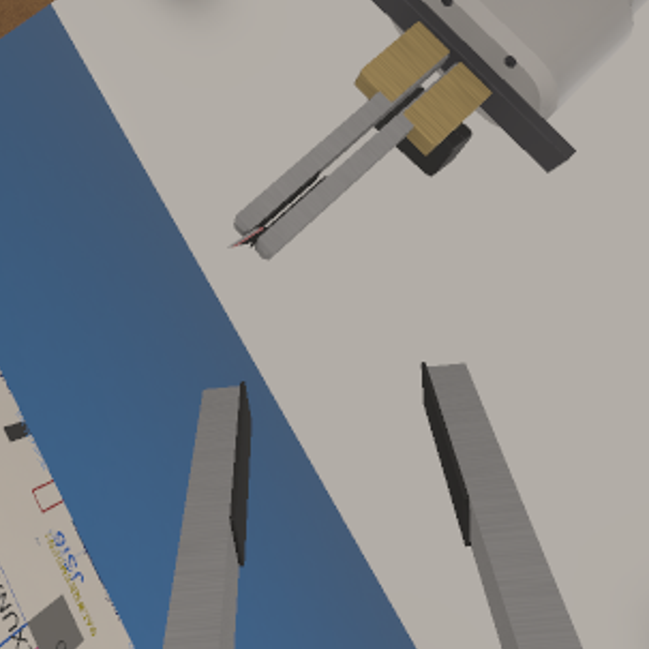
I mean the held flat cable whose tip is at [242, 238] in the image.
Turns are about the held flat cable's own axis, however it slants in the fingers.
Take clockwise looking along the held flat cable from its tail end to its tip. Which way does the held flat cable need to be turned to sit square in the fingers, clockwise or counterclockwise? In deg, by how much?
12° clockwise

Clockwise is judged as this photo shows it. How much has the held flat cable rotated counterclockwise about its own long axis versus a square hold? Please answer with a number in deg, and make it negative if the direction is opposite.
-12
